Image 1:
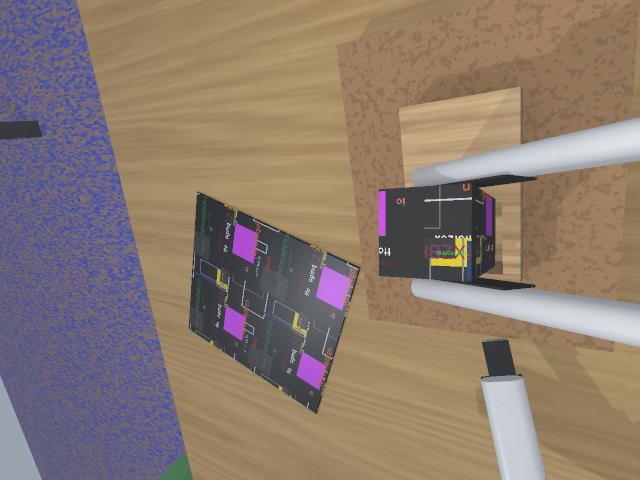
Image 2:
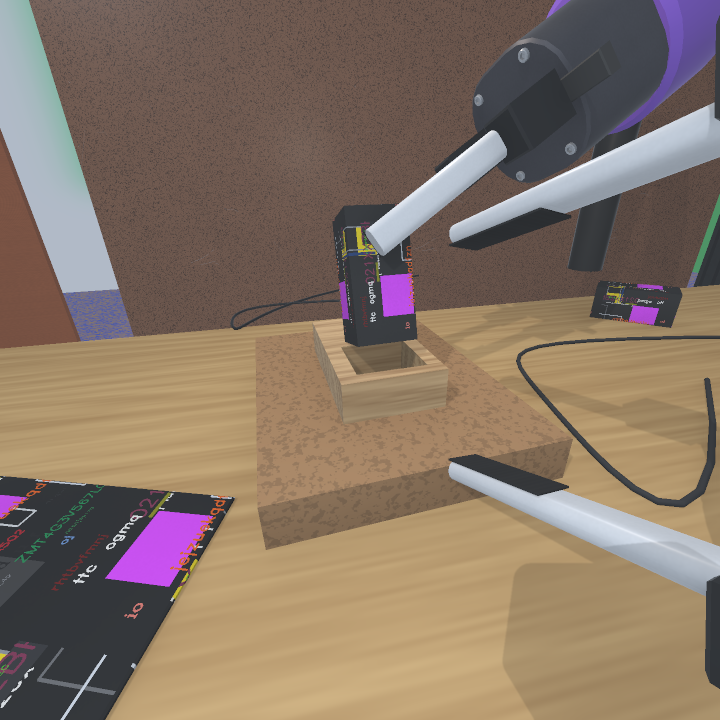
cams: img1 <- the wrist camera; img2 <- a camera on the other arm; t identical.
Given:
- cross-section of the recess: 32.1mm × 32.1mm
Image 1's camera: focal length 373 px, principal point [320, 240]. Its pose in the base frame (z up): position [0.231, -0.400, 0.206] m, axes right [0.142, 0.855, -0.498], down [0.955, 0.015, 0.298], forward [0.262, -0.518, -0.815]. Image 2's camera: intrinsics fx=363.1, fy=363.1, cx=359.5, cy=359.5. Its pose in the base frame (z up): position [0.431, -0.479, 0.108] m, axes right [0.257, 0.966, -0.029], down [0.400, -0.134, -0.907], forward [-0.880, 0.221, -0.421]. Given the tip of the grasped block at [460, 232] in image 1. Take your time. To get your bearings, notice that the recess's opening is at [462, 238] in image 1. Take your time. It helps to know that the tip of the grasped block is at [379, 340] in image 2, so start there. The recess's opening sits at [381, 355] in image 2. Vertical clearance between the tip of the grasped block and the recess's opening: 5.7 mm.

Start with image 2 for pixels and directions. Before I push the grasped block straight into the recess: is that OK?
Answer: No. Swing the grasped block's tail end 5 degrees right and 16 degrees closer to the camera, pivoting on its leading end. Move the grasped block 4.4 mm closer to the camera. Then slide it straight in.
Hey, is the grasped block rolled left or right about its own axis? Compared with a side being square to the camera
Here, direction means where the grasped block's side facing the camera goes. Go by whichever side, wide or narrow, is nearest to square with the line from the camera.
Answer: Right
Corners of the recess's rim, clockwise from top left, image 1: [423, 204], [501, 202], [502, 274], [428, 270]
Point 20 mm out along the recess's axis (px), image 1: [453, 253]
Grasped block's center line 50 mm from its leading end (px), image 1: [429, 232]
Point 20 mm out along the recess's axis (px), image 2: [381, 314]
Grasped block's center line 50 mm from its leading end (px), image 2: [369, 230]
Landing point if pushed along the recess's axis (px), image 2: [379, 351]
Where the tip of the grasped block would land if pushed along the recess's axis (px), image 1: [462, 229]
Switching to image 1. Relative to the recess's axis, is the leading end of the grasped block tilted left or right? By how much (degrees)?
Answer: Right, 3 degrees
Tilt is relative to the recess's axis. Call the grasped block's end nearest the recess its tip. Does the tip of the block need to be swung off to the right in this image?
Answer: No.
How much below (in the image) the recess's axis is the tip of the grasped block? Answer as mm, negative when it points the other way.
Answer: -4.5
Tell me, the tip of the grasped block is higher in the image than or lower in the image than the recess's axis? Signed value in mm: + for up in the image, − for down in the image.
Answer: +4.5
